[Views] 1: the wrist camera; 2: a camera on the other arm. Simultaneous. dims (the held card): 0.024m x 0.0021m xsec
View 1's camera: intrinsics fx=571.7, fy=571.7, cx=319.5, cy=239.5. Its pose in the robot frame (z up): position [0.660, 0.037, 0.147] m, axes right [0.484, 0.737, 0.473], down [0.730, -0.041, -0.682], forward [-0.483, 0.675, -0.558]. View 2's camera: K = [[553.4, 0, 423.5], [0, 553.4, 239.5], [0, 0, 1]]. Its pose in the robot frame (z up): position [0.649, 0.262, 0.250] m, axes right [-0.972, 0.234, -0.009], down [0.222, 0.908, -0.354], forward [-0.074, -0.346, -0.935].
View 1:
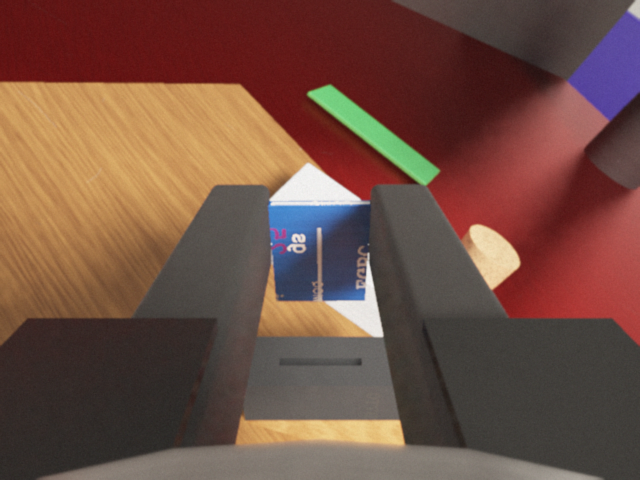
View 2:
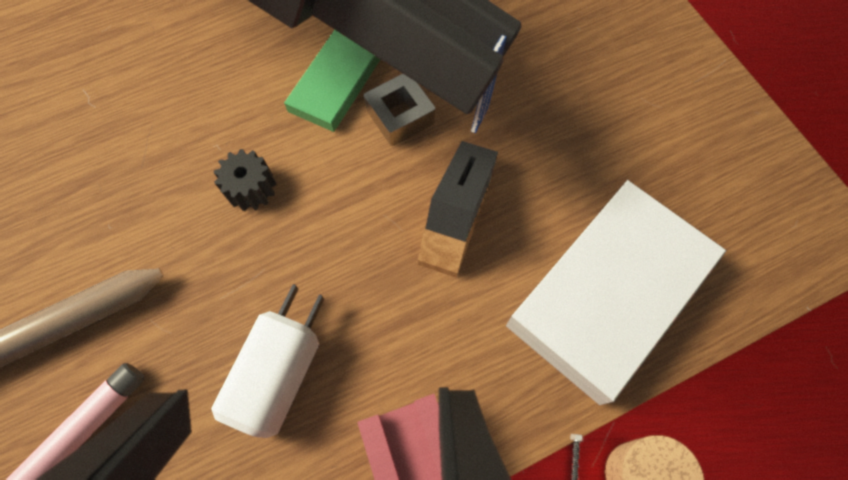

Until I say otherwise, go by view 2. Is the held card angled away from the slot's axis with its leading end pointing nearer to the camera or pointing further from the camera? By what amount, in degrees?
0°
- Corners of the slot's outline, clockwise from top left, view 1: [279, 358], [361, 358], [362, 365], [278, 365]
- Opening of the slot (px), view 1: [320, 361]
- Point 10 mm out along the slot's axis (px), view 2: [471, 152]

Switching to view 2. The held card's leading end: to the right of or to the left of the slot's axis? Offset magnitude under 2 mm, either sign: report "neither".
neither
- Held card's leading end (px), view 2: [480, 119]
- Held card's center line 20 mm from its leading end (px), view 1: [320, 242]
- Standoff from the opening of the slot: 26.5 mm
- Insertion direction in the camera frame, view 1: [0.00, 0.77, 0.63]
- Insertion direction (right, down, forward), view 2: [-0.15, 0.73, 0.67]
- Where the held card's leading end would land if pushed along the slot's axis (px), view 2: [467, 170]
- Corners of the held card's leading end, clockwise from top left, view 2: [483, 106], [488, 108], [475, 133], [470, 131]
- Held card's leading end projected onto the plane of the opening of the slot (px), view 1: [320, 361]
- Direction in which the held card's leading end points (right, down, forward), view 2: [-0.15, 0.73, 0.66]
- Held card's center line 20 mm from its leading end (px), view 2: [491, 75]
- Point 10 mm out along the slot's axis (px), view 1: [320, 339]
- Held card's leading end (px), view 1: [320, 299]
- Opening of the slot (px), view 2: [467, 170]

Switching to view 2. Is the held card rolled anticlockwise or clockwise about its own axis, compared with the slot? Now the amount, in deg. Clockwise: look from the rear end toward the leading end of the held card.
0°
